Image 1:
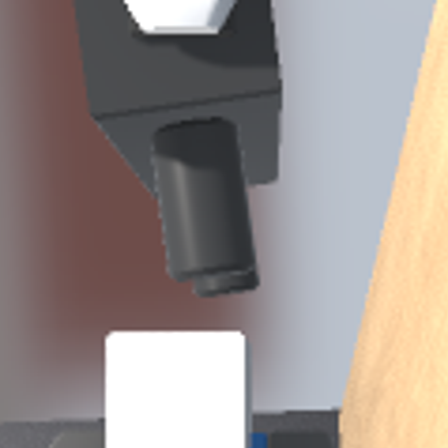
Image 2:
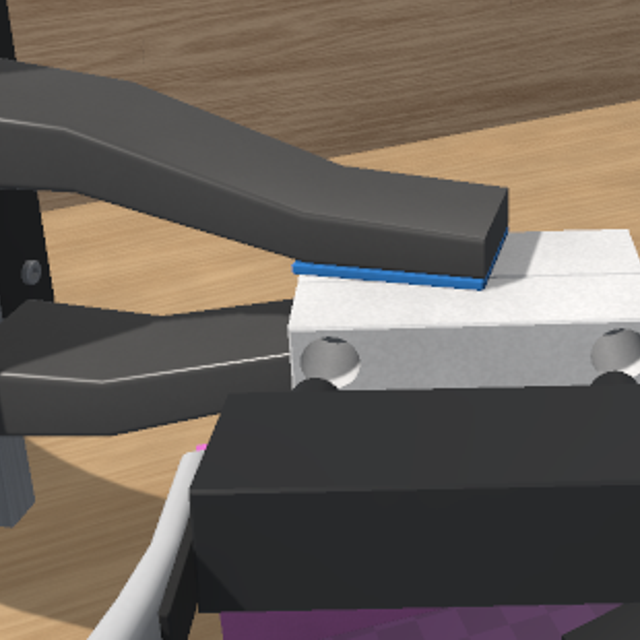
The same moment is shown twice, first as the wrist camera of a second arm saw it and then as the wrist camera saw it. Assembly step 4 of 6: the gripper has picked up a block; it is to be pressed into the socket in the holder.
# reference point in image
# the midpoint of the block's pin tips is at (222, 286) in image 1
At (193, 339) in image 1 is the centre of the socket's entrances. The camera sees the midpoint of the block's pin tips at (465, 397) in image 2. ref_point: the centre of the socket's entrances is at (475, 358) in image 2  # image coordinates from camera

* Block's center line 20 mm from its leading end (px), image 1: (194, 88)
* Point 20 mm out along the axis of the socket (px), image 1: (192, 142)
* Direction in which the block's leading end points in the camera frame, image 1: [0.14, 0.99, 0.07]
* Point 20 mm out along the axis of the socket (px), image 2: (481, 440)
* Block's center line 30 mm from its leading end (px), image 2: (469, 509)
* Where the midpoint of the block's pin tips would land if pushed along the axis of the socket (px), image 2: (463, 377)
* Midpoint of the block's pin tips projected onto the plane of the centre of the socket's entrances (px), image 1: (222, 338)
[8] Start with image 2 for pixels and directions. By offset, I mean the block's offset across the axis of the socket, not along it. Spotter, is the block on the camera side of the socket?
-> No
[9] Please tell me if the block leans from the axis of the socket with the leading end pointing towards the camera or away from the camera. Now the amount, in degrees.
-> Away, 8 deg
